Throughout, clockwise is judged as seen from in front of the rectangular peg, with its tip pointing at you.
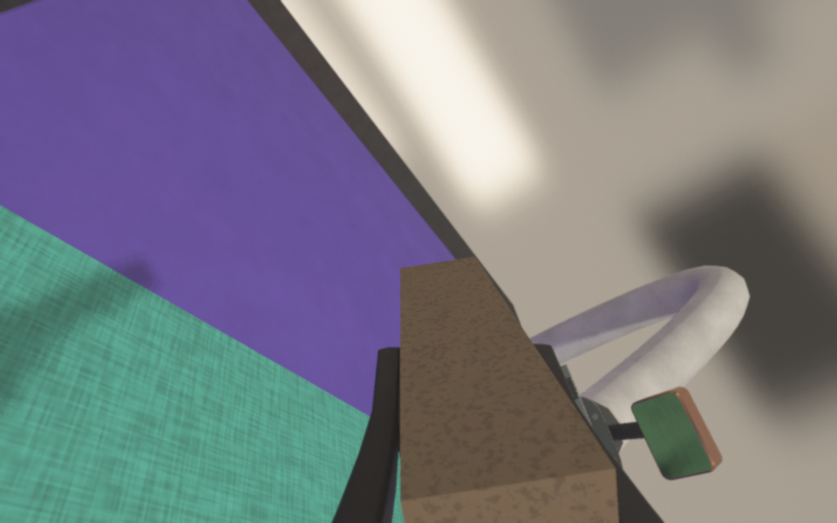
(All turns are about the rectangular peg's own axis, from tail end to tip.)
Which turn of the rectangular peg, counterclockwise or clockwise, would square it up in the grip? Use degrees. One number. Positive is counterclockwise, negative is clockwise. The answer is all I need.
+7
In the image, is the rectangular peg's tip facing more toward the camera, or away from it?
Away
